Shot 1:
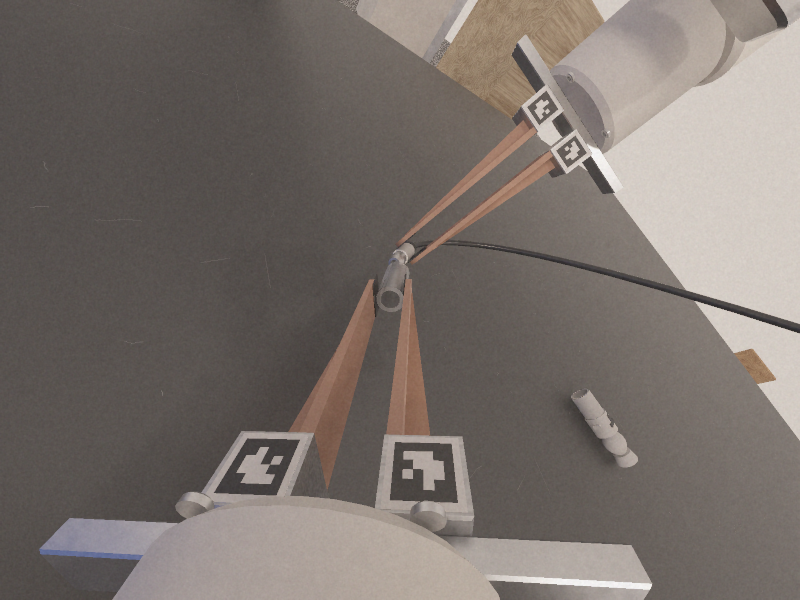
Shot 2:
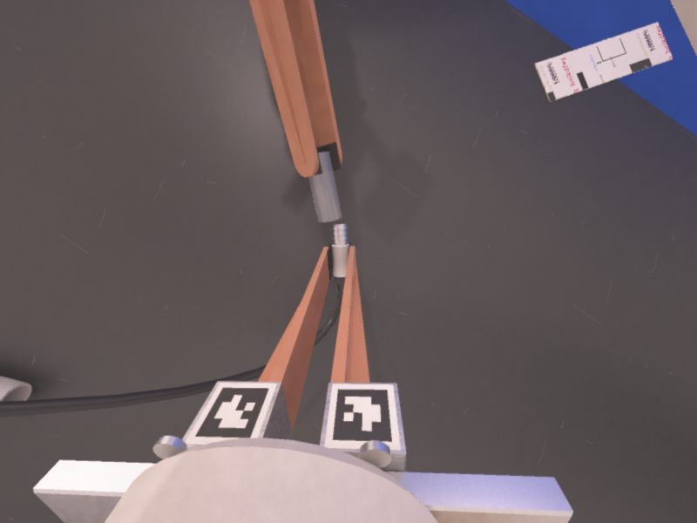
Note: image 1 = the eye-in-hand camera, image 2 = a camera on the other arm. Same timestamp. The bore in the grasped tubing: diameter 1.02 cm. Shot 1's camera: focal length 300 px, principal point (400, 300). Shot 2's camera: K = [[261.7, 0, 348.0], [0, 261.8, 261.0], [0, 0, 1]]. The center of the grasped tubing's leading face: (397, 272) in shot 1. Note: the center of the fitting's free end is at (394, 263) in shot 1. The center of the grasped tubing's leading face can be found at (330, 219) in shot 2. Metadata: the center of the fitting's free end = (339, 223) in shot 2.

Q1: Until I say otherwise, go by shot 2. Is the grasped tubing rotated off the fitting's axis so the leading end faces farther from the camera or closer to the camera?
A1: farther

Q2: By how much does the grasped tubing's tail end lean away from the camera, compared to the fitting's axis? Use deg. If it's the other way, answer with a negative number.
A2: -6

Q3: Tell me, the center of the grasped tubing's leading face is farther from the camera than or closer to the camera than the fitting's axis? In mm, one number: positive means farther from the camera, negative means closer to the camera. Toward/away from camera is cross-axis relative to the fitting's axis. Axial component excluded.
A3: 1.5

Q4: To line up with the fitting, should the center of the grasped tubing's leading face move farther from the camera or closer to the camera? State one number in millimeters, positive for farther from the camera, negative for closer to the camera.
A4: -1.5

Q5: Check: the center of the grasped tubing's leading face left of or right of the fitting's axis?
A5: left

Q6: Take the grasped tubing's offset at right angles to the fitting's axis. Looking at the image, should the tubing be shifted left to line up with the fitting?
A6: No
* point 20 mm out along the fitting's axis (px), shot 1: (383, 273)
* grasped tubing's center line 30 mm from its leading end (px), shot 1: (392, 292)
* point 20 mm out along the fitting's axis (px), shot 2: (338, 190)
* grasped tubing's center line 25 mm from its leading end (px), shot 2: (321, 179)
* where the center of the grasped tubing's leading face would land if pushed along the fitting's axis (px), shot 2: (330, 224)
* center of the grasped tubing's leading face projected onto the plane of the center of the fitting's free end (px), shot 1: (398, 271)
